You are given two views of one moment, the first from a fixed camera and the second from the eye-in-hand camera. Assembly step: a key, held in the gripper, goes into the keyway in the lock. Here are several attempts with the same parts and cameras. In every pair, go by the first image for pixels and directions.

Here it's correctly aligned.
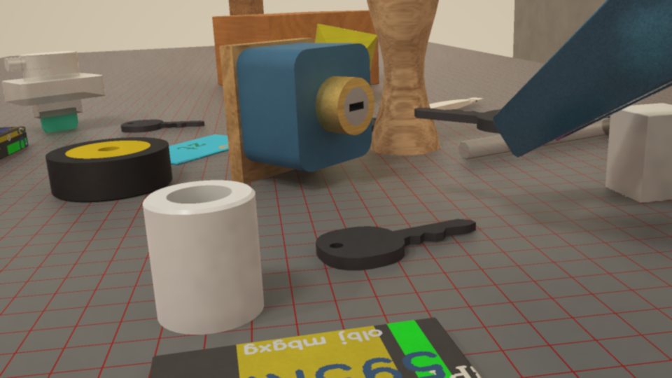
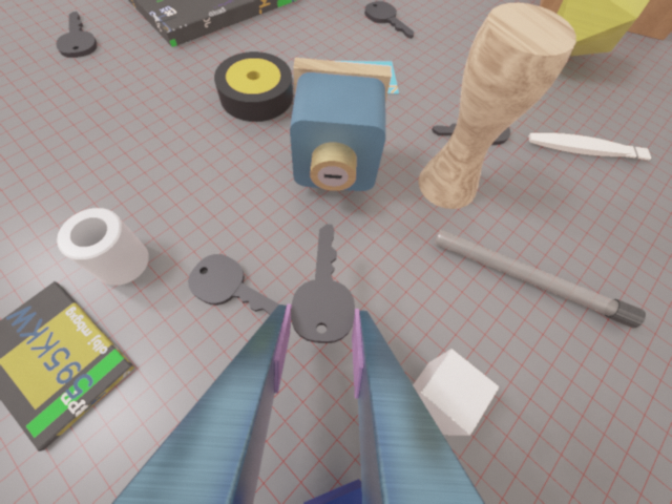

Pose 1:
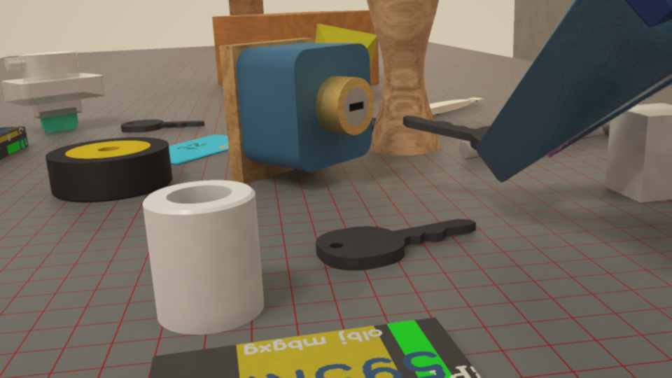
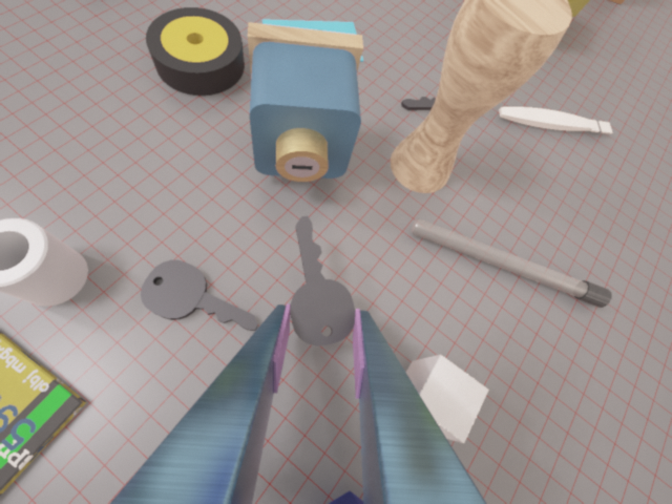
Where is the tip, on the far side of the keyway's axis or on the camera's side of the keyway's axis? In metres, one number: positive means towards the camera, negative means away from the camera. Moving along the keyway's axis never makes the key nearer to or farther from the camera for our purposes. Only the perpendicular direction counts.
-0.0015
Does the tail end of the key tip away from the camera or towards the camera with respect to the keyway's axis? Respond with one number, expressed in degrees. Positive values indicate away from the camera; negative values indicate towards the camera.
12
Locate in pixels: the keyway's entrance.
[356, 106]

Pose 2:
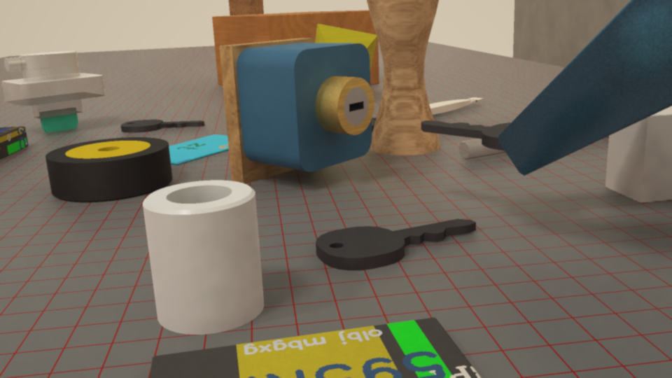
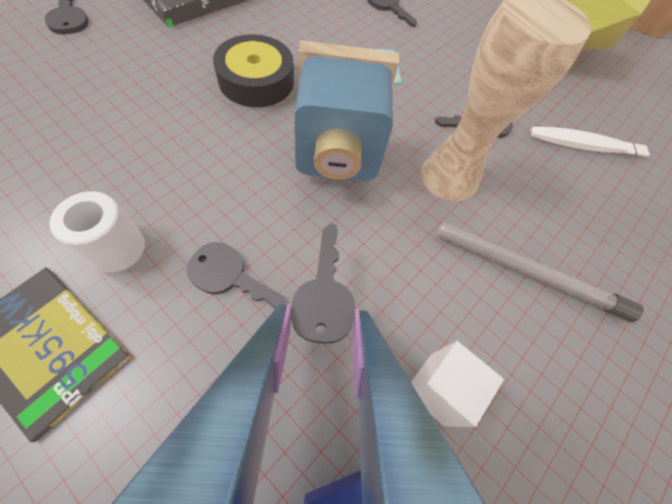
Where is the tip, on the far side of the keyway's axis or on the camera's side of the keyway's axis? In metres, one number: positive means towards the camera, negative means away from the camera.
-0.0010
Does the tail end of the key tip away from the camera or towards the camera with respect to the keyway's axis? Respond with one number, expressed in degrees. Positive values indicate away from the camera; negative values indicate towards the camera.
-2
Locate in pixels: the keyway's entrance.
[356, 106]
